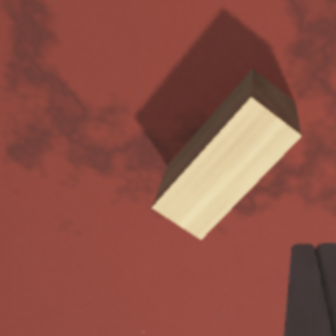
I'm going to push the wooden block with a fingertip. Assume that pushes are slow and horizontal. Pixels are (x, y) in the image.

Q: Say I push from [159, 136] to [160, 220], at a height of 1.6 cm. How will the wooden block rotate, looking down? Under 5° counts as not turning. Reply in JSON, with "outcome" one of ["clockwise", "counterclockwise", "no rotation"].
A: {"outcome": "counterclockwise"}

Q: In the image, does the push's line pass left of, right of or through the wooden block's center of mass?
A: Left of it

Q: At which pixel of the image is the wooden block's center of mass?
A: [227, 152]

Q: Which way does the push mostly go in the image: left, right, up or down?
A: down
